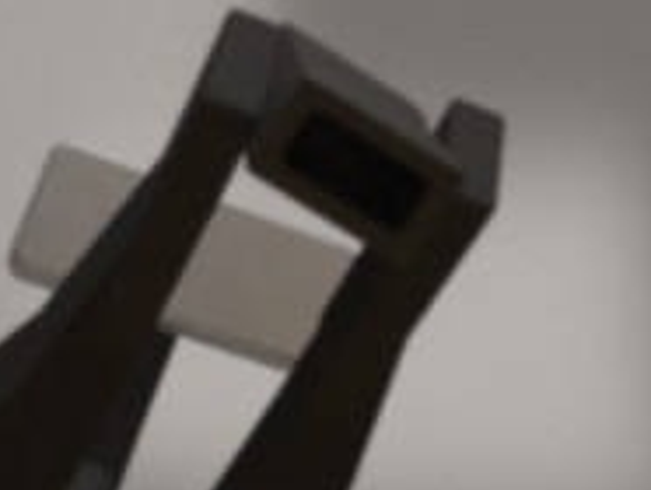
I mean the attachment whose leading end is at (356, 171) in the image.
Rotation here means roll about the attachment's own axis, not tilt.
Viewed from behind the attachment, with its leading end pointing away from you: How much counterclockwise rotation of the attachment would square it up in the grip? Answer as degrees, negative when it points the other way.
-11
